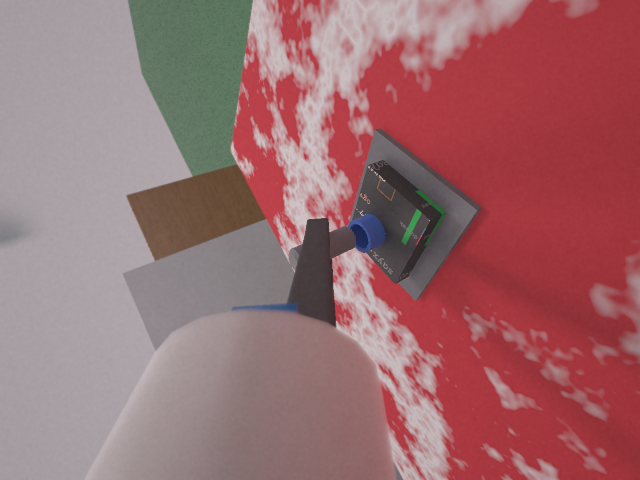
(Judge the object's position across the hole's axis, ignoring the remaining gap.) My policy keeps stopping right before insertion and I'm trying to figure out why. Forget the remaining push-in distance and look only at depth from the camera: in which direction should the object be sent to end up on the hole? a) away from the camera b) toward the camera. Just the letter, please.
b
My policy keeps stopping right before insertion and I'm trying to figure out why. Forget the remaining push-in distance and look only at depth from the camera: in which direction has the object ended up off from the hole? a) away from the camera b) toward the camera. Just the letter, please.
a
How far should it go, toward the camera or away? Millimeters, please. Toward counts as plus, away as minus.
+5 mm
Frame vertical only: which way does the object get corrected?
Toward the bottom
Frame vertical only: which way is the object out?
Toward the top
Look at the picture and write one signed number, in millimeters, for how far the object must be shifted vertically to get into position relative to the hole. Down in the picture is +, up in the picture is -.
+2 mm
